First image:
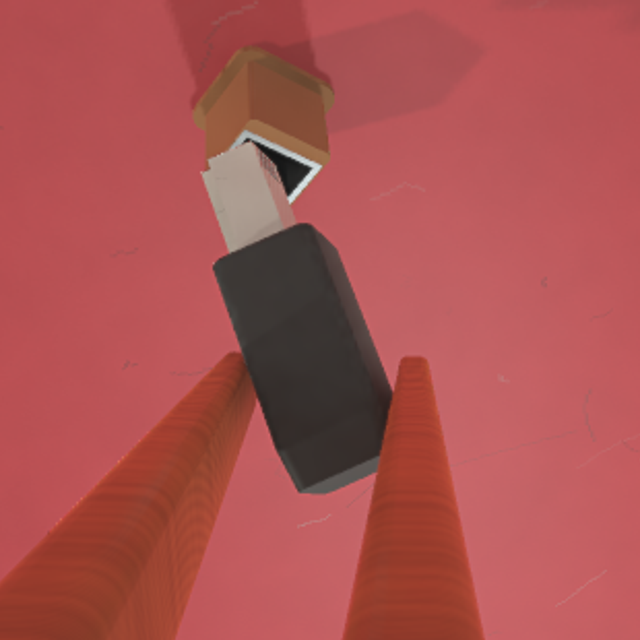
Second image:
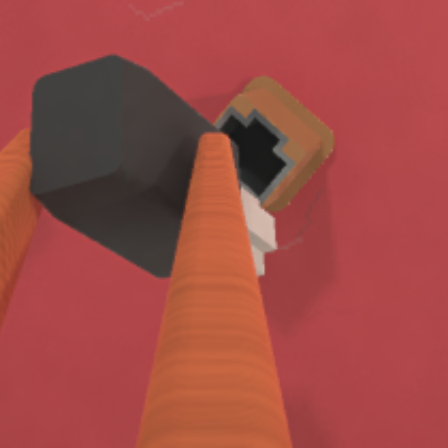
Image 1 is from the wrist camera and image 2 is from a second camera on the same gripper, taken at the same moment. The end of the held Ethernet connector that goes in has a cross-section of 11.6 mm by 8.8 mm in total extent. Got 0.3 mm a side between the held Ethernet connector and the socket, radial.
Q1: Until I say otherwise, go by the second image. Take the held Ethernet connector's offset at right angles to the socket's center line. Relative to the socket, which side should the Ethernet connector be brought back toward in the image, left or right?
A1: Left
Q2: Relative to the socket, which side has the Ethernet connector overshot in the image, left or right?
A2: Right
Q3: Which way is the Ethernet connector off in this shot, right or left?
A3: It's off to the right.
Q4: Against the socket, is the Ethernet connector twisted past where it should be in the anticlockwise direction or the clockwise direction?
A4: clockwise
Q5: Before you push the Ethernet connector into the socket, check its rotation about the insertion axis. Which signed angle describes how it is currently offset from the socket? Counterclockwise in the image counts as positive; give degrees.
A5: -35°
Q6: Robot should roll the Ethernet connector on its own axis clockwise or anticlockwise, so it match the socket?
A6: anticlockwise
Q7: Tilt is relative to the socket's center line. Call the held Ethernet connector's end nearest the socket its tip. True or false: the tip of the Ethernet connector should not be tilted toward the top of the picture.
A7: False
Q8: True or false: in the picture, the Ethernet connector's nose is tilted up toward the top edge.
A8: False
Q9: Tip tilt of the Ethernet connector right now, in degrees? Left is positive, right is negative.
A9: -13°
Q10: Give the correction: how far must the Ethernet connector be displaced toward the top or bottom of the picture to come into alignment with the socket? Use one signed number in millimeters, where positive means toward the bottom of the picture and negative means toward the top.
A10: -12 mm
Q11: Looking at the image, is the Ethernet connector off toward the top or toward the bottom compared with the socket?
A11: It's off toward the bottom of the image.
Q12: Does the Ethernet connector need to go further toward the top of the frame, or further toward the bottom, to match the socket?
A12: Further toward the top
